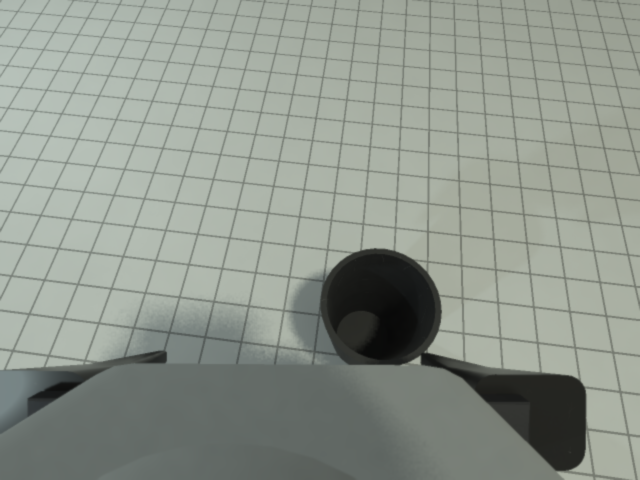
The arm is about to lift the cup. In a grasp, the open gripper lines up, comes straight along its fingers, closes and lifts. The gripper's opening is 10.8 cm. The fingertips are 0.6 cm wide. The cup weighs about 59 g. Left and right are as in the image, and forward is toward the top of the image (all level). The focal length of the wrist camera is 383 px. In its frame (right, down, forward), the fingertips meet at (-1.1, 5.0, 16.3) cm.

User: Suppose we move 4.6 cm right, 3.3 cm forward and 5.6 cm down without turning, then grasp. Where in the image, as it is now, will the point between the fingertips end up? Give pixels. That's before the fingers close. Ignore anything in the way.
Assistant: (377, 313)

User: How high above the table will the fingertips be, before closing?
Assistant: 8.1 cm

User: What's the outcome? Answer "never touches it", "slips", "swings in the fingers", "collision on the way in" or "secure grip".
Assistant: secure grip

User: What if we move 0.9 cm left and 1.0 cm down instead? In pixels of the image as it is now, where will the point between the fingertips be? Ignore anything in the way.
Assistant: (274, 360)

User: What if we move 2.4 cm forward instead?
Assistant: (295, 302)

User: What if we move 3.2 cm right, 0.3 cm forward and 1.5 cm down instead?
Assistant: (363, 355)

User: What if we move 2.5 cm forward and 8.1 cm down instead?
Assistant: (301, 334)

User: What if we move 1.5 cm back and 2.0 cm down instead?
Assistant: (295, 398)

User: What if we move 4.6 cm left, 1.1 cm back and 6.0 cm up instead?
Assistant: (112, 371)

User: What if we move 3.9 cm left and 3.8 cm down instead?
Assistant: (222, 367)

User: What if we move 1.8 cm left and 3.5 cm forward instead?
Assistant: (257, 279)
